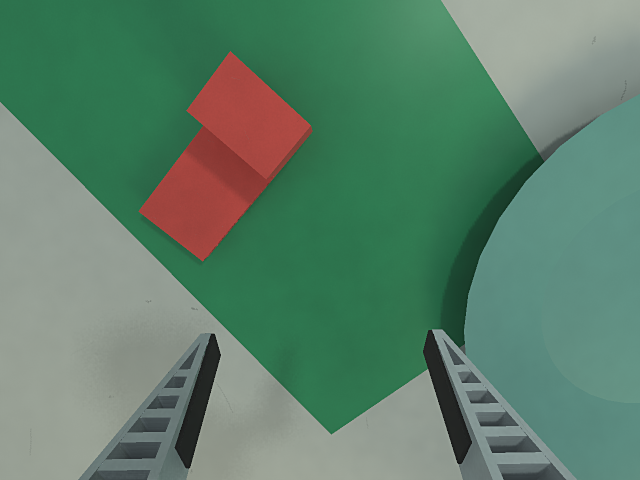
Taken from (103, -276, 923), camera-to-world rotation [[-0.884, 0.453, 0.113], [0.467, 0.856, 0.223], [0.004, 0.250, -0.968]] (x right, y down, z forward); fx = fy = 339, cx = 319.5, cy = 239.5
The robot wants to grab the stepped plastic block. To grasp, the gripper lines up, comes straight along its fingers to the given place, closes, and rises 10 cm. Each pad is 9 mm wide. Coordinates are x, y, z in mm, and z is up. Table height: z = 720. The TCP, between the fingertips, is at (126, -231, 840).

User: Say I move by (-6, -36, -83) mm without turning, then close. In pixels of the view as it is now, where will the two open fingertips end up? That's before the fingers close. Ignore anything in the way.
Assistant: (238, 187) and (356, 185)

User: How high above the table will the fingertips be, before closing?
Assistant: 37 mm

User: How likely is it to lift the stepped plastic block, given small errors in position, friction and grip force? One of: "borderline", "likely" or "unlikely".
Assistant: unlikely

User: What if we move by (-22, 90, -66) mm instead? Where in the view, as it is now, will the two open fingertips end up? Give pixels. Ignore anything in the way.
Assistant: (383, 394) and (494, 392)

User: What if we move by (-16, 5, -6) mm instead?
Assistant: (280, 323) and (477, 320)

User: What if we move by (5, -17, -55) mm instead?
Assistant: (224, 246) and (358, 244)

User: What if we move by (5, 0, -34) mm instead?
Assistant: (233, 300) and (385, 297)
